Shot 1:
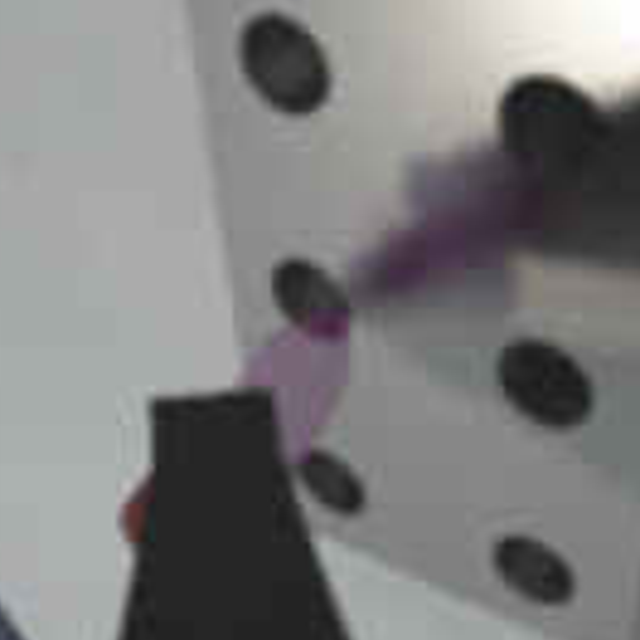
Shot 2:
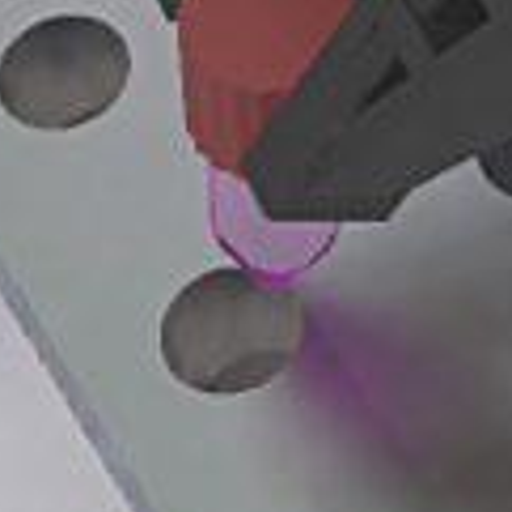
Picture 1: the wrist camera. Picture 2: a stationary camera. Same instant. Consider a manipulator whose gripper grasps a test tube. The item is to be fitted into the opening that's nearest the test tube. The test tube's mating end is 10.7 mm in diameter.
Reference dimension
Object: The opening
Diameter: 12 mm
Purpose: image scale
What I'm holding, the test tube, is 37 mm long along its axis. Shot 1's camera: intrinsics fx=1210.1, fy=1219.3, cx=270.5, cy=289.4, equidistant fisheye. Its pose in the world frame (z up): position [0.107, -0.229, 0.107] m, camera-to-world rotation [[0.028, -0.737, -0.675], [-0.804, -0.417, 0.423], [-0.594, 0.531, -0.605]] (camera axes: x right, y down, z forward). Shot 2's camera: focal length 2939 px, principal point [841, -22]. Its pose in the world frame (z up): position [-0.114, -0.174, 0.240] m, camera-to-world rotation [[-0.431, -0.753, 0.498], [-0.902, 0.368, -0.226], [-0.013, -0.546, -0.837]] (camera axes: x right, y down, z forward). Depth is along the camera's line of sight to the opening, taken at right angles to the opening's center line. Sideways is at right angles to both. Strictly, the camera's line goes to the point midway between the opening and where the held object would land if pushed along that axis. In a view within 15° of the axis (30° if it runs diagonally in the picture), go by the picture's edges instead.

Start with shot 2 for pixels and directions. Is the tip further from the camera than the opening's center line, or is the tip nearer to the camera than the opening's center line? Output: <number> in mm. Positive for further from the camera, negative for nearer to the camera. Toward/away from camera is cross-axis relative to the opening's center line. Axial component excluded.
2

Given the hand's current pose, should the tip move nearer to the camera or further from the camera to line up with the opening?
Nearer

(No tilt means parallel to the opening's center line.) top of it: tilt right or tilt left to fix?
left

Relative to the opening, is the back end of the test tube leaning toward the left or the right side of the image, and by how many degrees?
Toward the right side, 9.0 degrees

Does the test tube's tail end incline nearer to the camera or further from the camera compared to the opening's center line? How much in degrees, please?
0.2° further

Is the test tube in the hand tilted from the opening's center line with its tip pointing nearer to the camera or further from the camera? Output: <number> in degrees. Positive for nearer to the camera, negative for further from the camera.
0.2

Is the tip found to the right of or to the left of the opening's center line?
Right

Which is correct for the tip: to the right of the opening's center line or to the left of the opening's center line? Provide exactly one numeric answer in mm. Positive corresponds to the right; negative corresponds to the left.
5
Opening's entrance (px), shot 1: [310, 300]
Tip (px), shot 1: [339, 317]
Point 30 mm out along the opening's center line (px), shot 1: [146, 454]
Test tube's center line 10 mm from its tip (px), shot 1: [301, 372]
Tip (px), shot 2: [279, 277]
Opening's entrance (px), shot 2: [231, 329]
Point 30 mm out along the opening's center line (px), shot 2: [157, 150]
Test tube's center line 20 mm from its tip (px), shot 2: [273, 144]
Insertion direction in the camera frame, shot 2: [0.01, 0.55, 0.84]
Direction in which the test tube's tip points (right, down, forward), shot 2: [-0.13, 0.60, 0.79]
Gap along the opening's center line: 2 mm
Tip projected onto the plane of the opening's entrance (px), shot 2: [283, 287]
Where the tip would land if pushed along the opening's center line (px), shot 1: [348, 308]
